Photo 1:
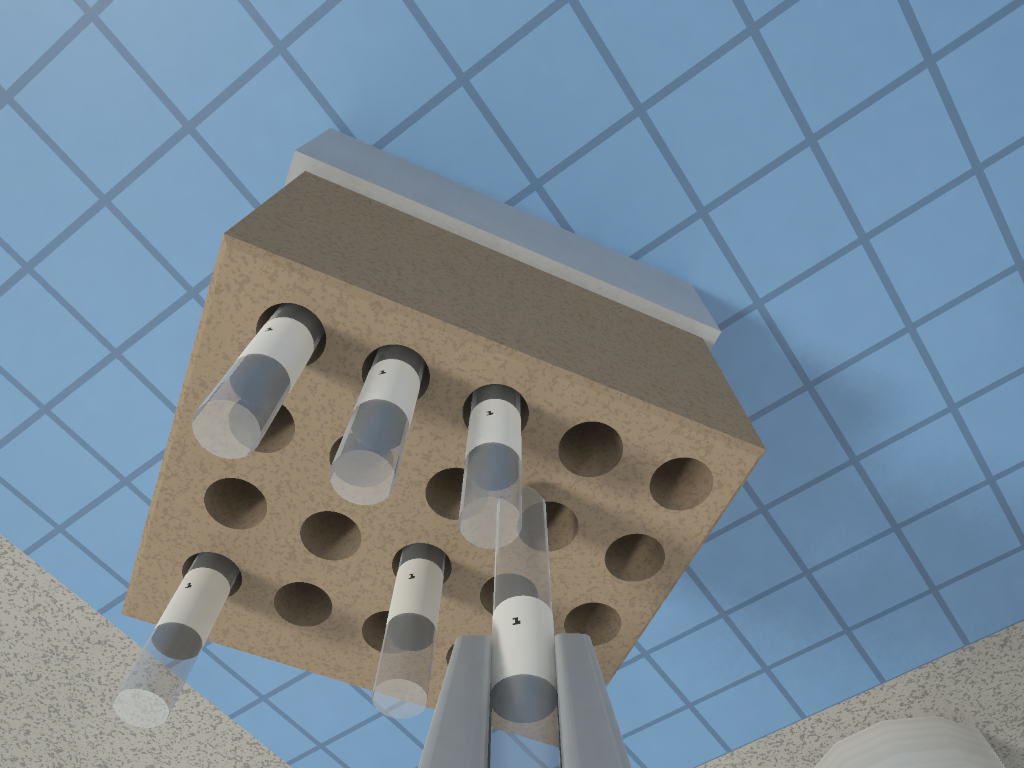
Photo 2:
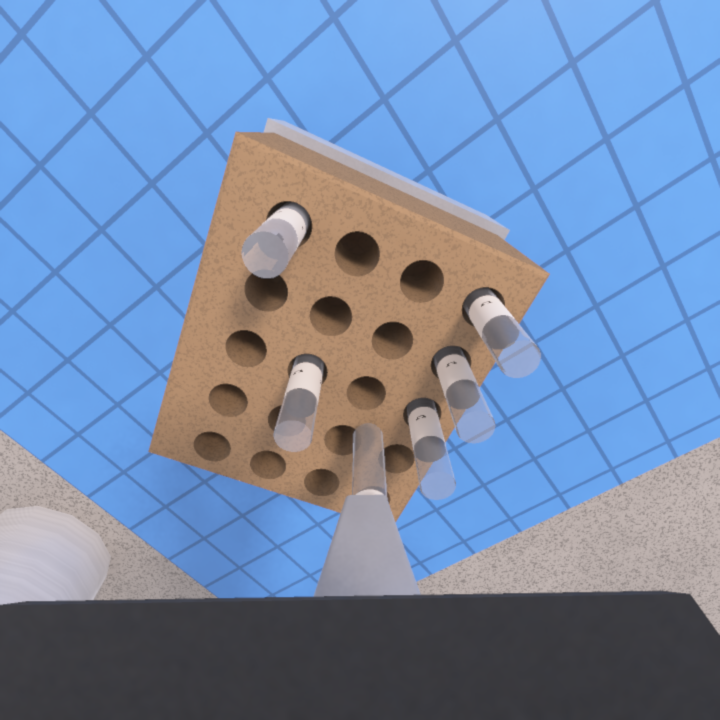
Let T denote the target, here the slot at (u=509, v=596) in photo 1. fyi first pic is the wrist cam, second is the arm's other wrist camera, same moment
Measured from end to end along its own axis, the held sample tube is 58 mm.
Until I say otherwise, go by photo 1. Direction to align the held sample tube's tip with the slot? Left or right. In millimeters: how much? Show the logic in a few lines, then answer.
Tip at (521,504), slot at (509,596)
Gap along the axis ≈ 3.9 mm
Pushed straight in, it lands at (521,492)
Its miss has a component of 12.1 px right
Scale that way ≈ 5.2 px/mm
Offset = 12.1 / 5.2 = 2.3 mm
Final answer: left, 2.3 mm

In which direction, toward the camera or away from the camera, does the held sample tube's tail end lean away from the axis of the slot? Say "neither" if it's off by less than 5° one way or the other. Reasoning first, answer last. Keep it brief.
If it were straight, the held sample tube would be seen about 35° from end-on
It's seen about 35° from end-on
Its tail end leans 35 - 35 = 0°
Final answer: neither

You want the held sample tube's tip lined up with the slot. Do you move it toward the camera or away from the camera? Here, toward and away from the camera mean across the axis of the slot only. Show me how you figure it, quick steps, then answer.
Photo 1: tip at (521,504), slot at (509,596)
Photo 2: tip at (368,434), slot at (286,420)
Let g be the gap along the axis, d the offset away from photo 1's camera, and s the offset to the right in photo 1
s ≈ 2.3 mm
In photo 1 it looks -16.0 mm out along the axis: 0.67 g + 0.75 d - 0.01 s = -16.0
In photo 2 it looks 24.5 mm across the axis (right is positive): -0.96 d + 0.29 s = 24.5
Solving: g = 3.9 mm, d = -24.8 mm
Final answer: away
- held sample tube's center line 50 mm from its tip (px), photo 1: (524,743)
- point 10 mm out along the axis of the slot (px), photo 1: (508,633)
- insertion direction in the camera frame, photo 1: [0.00, -0.44, 0.90]
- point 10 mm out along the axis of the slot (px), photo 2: (281,440)
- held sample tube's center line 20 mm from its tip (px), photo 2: (369,479)
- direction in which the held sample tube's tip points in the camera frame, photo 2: [0.00, -0.44, 0.90]
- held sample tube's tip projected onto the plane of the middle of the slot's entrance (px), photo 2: (367,426)
